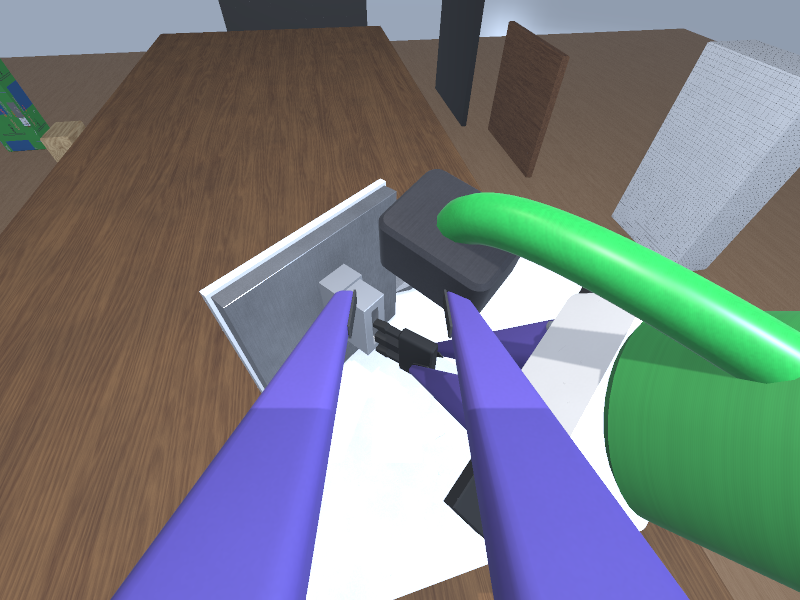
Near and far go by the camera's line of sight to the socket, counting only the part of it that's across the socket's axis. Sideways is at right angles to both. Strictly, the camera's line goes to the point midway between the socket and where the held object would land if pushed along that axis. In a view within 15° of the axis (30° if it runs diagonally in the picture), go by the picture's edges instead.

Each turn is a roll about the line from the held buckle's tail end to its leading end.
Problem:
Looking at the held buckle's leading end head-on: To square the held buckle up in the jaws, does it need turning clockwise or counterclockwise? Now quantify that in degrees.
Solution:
clockwise, 9°
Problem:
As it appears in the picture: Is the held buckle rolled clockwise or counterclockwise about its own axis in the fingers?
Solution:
clockwise
